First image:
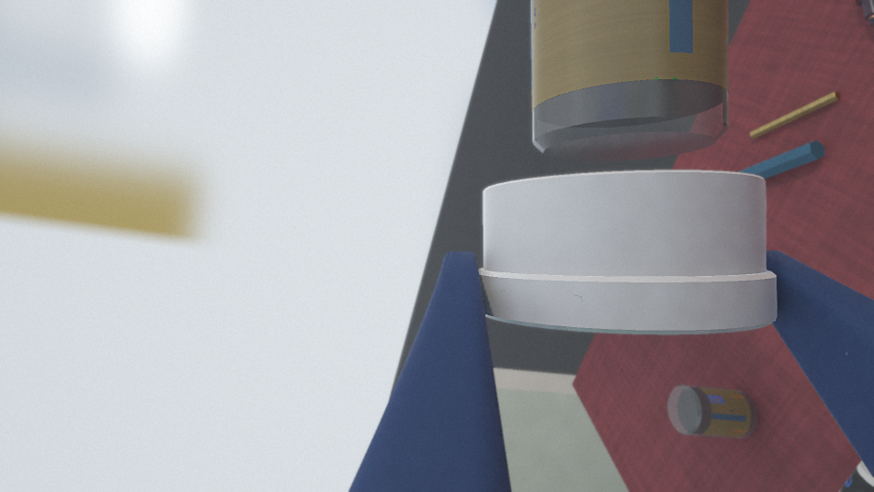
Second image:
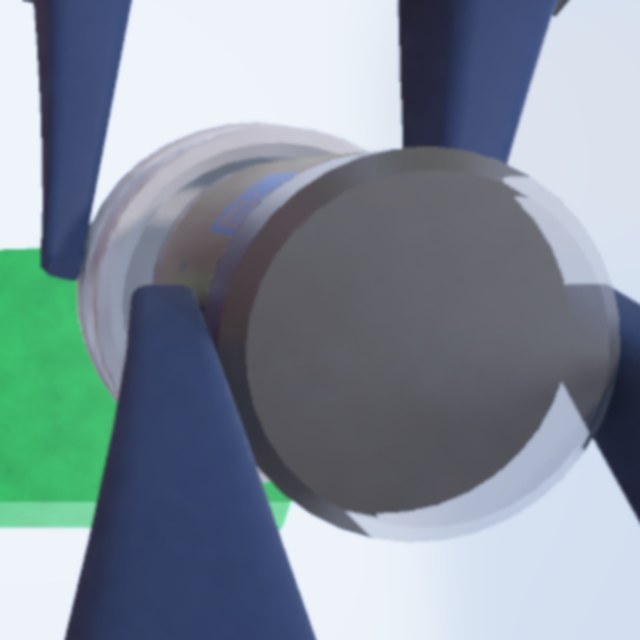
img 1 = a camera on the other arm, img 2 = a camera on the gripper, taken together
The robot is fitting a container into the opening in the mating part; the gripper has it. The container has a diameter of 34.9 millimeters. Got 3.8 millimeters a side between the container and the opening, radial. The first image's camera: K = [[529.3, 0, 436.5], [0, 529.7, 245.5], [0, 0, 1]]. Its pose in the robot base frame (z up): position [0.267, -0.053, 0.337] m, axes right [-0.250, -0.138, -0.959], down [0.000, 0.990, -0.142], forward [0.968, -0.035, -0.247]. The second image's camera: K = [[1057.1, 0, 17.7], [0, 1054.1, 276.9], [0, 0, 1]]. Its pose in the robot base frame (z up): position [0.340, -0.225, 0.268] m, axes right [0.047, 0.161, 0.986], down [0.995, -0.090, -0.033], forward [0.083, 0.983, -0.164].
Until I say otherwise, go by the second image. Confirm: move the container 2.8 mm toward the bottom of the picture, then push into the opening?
Yes. It's already straight, so go ahead.
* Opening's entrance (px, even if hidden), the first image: (612, 188)
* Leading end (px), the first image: (625, 148)
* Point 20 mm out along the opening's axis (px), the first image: (612, 86)
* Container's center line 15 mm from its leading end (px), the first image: (624, 70)
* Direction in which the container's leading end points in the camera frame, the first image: [0.01, 1.00, 0.00]
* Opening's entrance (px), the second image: (274, 306)
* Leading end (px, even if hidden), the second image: (279, 291)
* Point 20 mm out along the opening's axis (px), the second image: (311, 324)
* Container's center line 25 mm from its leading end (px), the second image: (333, 313)
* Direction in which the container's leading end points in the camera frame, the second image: [0.01, -0.08, 1.00]
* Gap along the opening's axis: 7.2 mm
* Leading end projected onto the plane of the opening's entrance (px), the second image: (267, 286)
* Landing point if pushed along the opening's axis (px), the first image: (625, 186)
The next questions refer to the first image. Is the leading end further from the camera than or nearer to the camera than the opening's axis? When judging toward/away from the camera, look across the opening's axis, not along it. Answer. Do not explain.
Nearer
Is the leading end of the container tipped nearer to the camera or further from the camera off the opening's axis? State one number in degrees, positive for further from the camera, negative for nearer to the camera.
0
